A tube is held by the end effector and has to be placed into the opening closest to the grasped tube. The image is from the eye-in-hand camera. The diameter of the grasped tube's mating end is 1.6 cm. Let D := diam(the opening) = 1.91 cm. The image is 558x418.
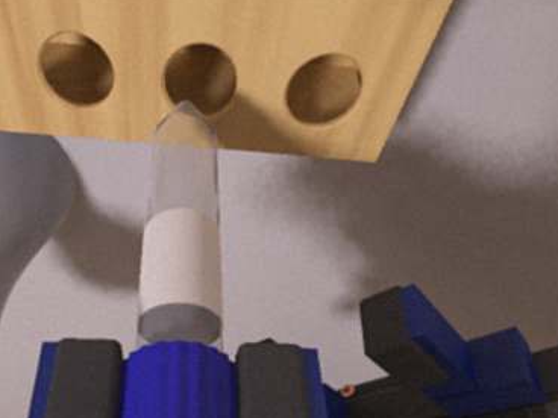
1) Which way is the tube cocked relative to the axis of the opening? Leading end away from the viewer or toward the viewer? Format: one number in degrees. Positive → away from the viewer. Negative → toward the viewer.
+0.4
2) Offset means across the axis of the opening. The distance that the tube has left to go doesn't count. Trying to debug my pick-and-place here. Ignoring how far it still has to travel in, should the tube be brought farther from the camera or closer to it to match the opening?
Closer
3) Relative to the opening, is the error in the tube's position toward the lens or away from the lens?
Away from the lens
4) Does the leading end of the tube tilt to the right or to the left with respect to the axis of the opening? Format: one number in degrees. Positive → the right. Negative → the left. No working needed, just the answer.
-3.1
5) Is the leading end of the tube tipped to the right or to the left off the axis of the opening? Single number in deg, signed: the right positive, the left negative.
-3.1
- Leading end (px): [185, 108]
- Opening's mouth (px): [200, 84]
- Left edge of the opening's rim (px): [164, 80]
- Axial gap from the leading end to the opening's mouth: 7.3 mm
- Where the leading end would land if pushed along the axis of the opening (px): [187, 91]
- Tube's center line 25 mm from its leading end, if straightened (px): [177, 172]
